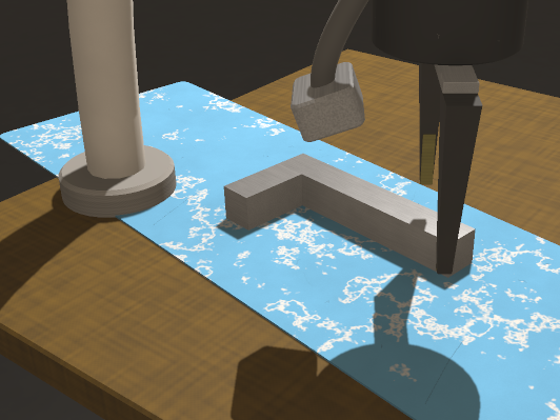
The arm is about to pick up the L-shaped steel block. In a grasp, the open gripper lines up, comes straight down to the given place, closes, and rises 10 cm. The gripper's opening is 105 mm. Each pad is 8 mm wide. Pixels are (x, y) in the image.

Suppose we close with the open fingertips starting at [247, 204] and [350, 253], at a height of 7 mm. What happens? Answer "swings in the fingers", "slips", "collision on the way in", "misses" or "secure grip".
collision on the way in
